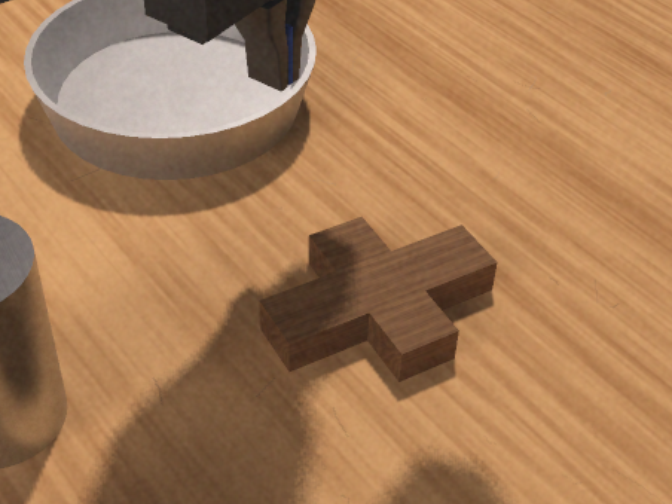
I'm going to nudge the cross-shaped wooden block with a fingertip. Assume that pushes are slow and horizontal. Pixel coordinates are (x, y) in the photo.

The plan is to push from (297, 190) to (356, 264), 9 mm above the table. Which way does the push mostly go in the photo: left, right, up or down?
down

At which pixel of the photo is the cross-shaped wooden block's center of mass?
(379, 295)

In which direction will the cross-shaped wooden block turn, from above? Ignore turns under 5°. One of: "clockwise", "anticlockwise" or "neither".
neither
